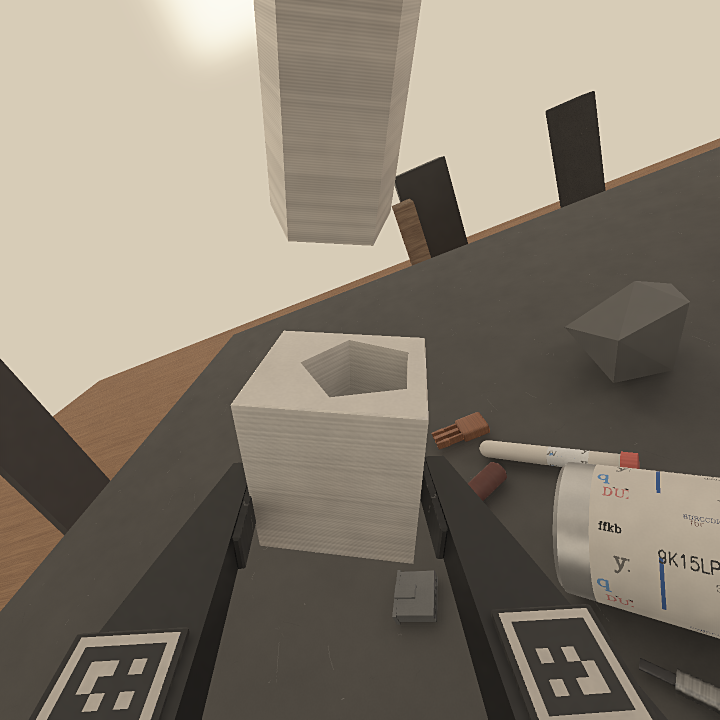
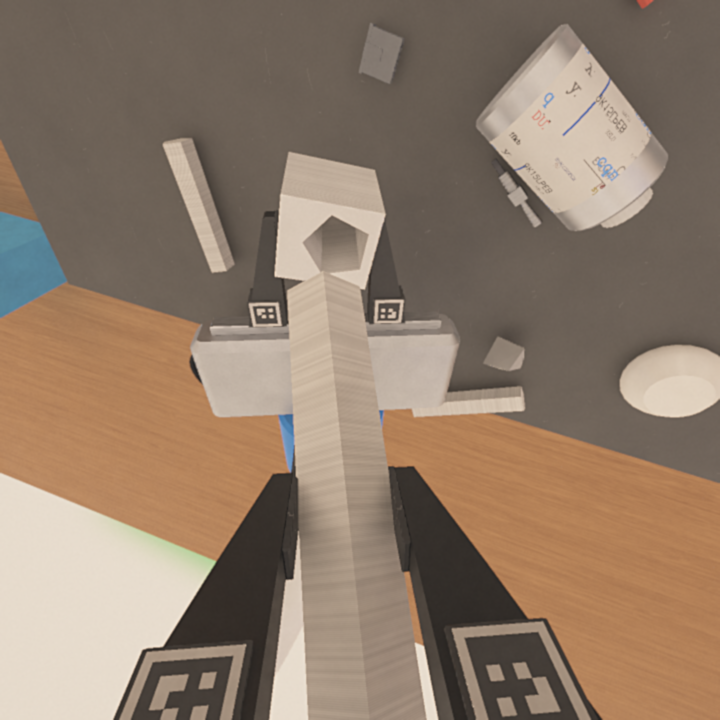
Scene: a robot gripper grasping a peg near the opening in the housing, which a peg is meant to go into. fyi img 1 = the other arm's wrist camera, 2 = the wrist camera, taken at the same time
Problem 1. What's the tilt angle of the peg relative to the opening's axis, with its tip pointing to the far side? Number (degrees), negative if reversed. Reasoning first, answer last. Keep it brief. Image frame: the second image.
Tip at [324, 295]
50 mm back along its center line: [338, 439]
If it were straight, that would be at [323, 416]
The difference has a component of 30.2 px to the far side
At about 2.12 px/mm, that's 30.2 / 2.12 = 14.2 mm
Its rear end leans asin(14.2 / 50) = 16° that way, so its tip points to the near side
Final answer: -16
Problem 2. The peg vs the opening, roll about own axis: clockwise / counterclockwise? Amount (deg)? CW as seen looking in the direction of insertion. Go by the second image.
clockwise, 7 degrees
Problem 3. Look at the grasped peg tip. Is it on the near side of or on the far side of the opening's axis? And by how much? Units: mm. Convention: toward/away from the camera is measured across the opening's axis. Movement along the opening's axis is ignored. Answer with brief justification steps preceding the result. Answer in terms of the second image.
The second image: tip at [324, 295], opening at [337, 248]
The first image: tip at [331, 216], opening at [358, 366]
Let g be the gap along the axis, d the offset away from the second image's camera, and s the offset to the right in the second image
s ≈ -5.1 mm
In the second image it looks 15.3 mm out along the axis: 0.5 g + 0.87 d + 0.03 s = 15.3
In the first image it looks 28.8 mm out along the axis: 0.86 g - 0.5 d + 0.02 s = 28.8
Solving: g = 32.9 mm, d = -1.2 mm
Final answer: near side, 1.2 mm
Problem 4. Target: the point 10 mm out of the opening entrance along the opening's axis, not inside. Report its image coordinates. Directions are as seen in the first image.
[358, 326]
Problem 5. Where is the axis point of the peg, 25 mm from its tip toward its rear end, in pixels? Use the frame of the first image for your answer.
[336, 51]
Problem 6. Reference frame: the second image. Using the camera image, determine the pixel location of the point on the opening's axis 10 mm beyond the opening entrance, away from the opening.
[337, 261]
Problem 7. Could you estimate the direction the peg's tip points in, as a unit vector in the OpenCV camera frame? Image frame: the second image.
[-0.12, -0.89, 0.45]
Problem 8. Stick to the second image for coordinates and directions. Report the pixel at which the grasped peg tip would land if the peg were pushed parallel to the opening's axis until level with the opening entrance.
[324, 245]
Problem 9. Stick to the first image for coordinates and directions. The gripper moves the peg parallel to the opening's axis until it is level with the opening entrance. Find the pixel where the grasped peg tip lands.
[336, 364]
